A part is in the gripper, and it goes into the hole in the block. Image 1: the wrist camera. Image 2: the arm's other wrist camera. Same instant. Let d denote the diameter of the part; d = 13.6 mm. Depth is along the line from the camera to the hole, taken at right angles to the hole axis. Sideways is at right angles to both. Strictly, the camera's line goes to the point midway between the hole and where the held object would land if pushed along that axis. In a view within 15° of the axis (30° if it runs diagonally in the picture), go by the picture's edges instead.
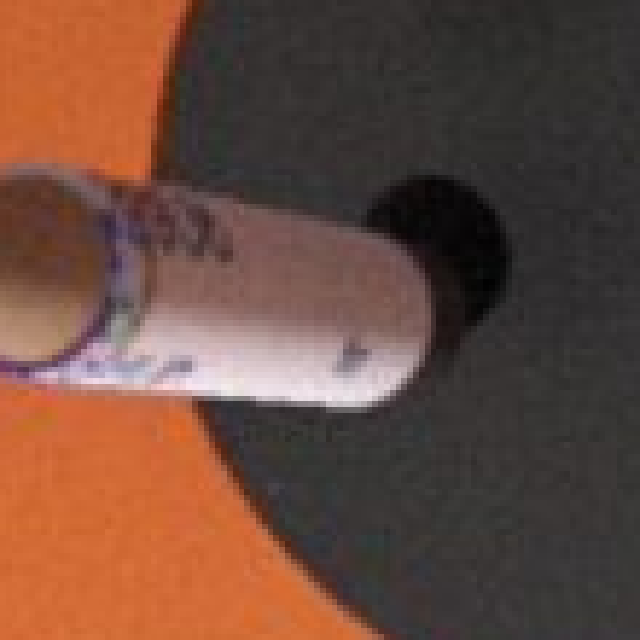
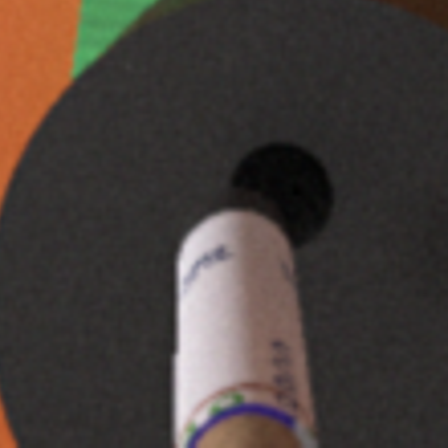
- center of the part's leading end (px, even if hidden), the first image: [391, 323]
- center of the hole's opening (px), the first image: [432, 255]
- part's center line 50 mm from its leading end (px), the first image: [93, 277]
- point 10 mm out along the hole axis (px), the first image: [385, 274]
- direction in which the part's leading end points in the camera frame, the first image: [0.48, 0.07, 0.88]
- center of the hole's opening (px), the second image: [281, 195]
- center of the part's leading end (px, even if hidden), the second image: [234, 241]
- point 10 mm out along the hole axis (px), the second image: [266, 223]
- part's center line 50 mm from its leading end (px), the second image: [245, 432]
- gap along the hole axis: 12.6 mm
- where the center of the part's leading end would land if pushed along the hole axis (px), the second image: [254, 206]
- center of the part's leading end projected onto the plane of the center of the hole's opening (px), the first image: [450, 297]
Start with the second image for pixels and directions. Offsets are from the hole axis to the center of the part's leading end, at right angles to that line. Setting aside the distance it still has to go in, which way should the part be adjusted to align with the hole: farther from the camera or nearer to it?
Nearer
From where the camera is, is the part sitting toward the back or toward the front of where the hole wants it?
back
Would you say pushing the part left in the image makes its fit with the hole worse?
Yes
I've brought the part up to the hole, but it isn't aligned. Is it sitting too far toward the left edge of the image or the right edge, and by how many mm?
The left edge, 2.4 mm
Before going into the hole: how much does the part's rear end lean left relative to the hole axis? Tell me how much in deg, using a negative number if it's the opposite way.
-12
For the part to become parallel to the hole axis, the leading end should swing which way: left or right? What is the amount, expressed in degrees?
right, 12°
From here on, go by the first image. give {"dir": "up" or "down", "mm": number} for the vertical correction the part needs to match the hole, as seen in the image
{"dir": "up", "mm": 3.8}
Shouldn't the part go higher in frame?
Yes
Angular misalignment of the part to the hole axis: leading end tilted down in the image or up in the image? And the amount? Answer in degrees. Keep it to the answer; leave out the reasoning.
down, 12°
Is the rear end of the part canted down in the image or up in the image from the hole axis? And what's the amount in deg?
up, 12°
